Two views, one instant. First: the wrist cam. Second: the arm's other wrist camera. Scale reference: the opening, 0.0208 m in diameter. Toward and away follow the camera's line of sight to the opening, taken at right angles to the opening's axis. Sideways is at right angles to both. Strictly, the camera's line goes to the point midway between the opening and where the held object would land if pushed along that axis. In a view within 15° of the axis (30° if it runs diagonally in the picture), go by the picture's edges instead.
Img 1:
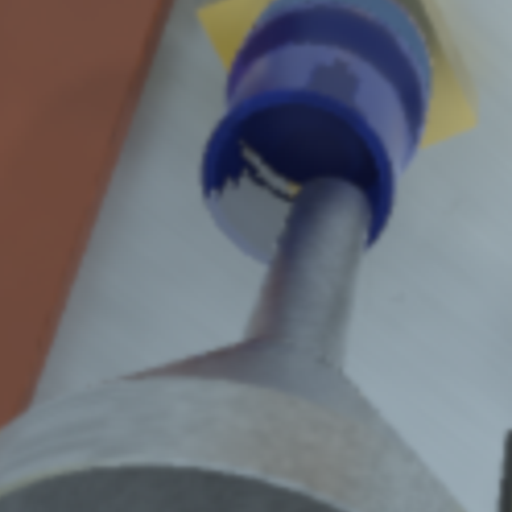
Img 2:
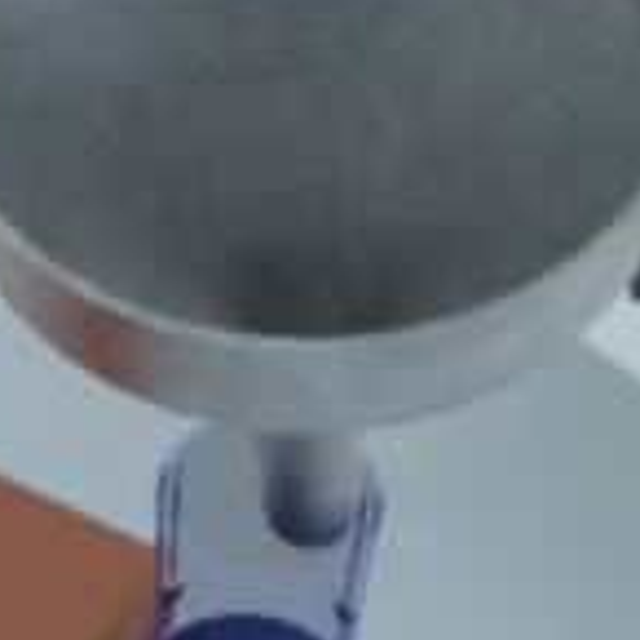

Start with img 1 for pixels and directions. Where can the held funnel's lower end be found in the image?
[332, 210]

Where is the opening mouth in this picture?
[298, 184]

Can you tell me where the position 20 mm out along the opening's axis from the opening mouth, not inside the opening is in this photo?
[278, 238]

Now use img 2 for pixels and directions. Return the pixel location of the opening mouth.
[271, 491]

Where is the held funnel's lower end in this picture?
[310, 507]

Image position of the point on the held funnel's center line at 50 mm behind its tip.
[310, 222]

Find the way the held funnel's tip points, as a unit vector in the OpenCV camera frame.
[0.00, 0.37, 0.93]

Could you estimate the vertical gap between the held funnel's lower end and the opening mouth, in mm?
1.4 mm

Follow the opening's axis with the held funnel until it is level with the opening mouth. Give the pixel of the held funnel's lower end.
[308, 516]

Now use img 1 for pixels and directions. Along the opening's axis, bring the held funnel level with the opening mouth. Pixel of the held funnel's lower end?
[333, 206]

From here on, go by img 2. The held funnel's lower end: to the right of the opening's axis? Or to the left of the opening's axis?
right

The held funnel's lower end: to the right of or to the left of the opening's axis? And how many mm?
right, 4.3 mm

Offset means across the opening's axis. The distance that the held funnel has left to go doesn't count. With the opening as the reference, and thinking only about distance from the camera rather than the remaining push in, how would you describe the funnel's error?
Closer to the camera than the target

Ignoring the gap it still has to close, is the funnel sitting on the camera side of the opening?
Yes

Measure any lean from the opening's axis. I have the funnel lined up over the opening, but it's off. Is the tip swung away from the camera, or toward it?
Away from the camera.

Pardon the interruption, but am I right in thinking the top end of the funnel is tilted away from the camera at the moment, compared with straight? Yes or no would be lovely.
No

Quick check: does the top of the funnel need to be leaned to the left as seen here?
No.

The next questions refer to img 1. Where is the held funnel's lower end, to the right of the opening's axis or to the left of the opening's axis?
right

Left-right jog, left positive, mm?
4.9 mm
